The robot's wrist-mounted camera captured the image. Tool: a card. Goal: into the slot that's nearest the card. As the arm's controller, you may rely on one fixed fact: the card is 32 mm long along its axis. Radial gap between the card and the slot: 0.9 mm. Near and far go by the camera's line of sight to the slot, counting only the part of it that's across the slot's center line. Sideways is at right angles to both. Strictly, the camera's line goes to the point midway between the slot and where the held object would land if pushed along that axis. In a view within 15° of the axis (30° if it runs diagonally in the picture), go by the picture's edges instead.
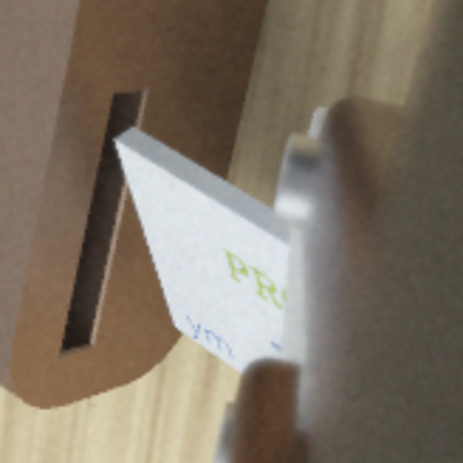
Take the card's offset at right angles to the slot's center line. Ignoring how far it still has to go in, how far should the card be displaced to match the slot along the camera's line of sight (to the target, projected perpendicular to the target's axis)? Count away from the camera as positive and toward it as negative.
-1.0 mm
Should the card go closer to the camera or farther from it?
Closer
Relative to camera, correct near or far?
Near
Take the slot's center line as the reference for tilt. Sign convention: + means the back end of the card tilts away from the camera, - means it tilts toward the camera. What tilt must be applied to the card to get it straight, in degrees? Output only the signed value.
+4.4
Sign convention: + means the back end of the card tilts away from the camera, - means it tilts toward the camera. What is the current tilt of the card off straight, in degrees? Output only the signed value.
-4.4
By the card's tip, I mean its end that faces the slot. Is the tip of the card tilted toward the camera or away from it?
away
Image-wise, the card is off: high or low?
High
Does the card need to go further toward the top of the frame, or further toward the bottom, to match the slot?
Further toward the bottom
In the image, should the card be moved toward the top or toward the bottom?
Bottom
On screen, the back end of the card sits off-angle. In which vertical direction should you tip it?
Up
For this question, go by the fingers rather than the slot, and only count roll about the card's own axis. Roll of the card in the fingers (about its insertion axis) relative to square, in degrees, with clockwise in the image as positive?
-31.6°
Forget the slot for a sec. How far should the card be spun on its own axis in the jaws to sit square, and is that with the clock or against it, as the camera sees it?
31.6 degrees with the clock
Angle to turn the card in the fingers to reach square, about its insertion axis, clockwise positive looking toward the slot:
+31.6°
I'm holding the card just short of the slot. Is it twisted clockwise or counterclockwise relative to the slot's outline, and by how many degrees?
Counterclockwise, 31.6 degrees.
